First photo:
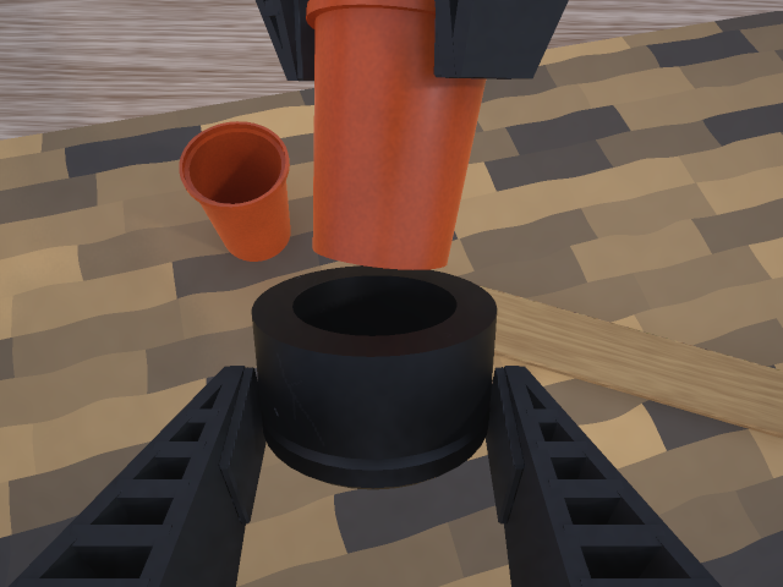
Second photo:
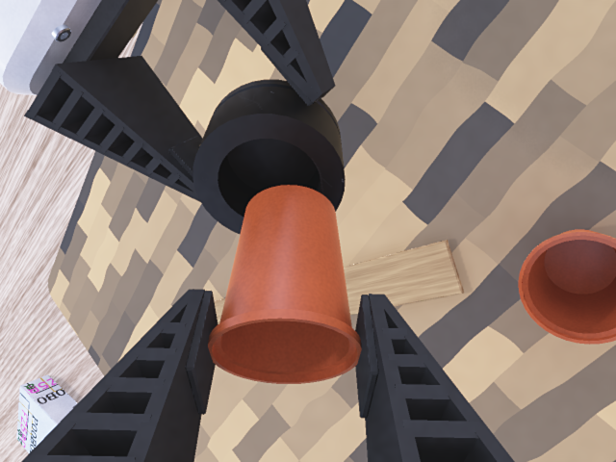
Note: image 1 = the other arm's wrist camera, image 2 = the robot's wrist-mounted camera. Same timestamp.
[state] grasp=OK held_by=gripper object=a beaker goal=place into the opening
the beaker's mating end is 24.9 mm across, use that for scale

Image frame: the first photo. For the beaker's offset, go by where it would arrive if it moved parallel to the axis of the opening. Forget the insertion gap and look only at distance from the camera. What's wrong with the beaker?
Too far from the camera.
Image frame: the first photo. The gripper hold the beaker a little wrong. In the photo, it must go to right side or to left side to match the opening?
Left side
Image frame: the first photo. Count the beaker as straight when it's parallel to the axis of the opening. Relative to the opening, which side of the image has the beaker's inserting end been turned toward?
Left
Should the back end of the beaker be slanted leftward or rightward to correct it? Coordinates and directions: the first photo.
It should be slanted leftward.
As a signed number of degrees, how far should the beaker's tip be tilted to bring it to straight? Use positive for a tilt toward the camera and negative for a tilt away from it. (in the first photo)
-7°
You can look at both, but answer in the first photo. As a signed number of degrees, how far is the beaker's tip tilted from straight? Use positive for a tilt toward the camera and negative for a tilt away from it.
+7°
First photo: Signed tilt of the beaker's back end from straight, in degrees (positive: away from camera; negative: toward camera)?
+7°
